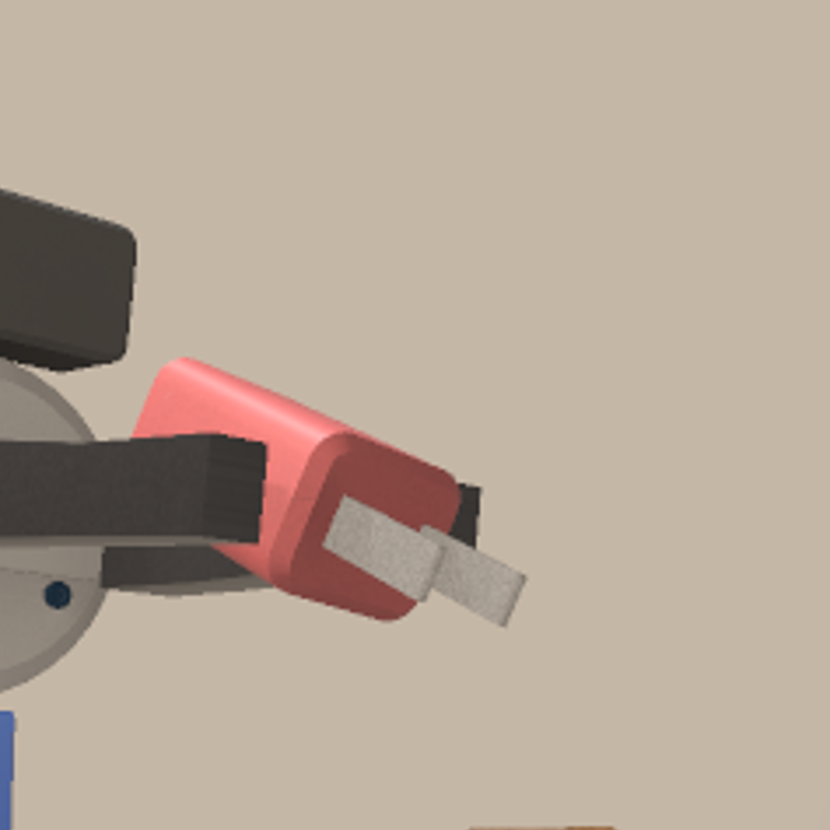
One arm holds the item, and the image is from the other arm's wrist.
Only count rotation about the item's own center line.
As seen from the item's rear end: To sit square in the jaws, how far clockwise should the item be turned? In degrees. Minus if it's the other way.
8

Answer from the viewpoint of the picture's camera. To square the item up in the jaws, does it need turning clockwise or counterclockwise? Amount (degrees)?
8 degrees counterclockwise

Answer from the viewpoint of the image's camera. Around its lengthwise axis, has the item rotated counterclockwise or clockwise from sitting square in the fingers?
Clockwise
